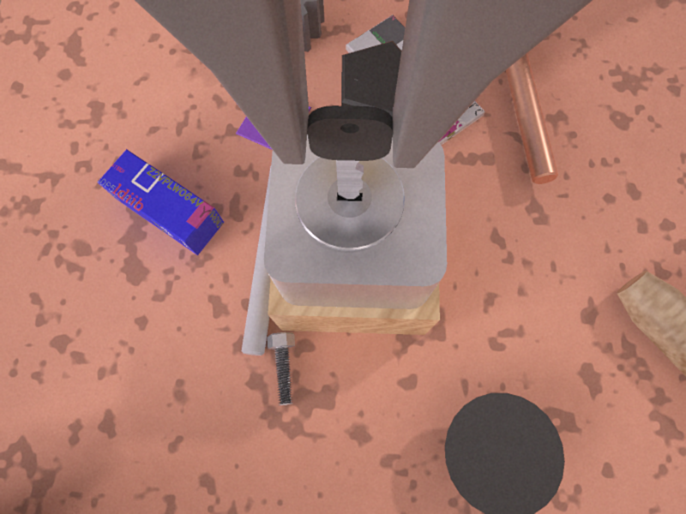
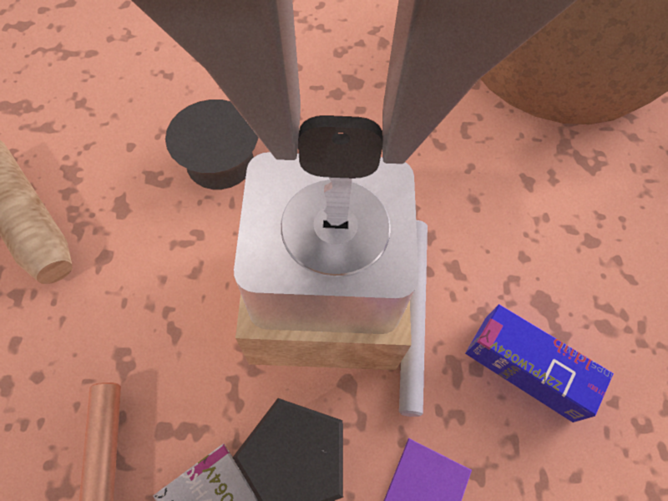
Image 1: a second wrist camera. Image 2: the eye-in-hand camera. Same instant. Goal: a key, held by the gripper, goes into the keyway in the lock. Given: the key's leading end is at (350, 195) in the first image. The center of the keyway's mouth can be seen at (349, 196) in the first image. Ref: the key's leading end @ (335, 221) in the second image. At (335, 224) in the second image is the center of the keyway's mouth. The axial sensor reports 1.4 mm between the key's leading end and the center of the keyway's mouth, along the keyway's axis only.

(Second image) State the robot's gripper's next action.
It's lined up and straight, so guide it straight in.
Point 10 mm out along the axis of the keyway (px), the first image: (349, 182)
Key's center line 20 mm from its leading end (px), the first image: (350, 163)
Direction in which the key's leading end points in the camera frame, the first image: [0.02, 0.28, 0.96]
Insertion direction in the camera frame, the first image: [0.02, 0.28, 0.96]
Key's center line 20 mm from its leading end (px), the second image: (337, 182)
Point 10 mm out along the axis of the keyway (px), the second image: (337, 206)
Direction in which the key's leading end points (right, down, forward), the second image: [-0.03, 0.44, 0.90]
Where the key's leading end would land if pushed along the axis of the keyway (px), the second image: (334, 224)
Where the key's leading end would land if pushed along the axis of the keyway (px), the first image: (350, 197)

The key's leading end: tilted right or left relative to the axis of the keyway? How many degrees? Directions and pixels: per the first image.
0.0 degrees
